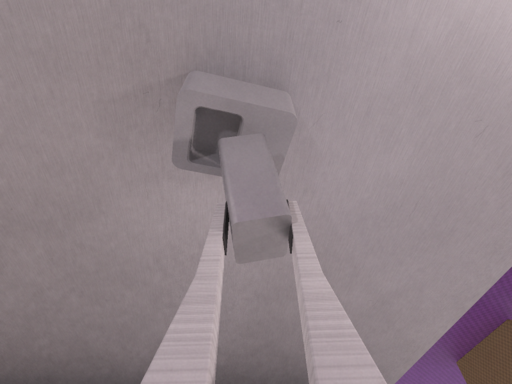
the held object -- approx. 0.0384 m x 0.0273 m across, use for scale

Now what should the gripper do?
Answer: Swing the held object's back end 11° left and 9° towards the camera, pivoting on its leading end. Twist it 15° clockwise, as seen from its back end. Shift the held object 19 mm left and 3 mm towards the camera. Then push it straight in.

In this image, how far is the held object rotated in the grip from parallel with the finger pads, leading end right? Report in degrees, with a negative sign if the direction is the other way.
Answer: -10
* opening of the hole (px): (214, 141)
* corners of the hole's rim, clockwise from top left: (194, 106), (243, 117), (231, 171), (187, 162)
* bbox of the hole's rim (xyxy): [187, 106, 243, 171]
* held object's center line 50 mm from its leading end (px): (258, 229)
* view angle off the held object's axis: 44°
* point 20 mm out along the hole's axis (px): (211, 158)
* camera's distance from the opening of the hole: 19.4 cm
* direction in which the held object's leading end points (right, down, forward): [-0.18, -0.74, 0.64]
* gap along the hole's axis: 14 mm
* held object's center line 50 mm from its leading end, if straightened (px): (241, 218)
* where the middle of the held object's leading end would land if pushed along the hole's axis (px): (243, 148)
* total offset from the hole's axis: 19 mm
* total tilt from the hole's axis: 14°
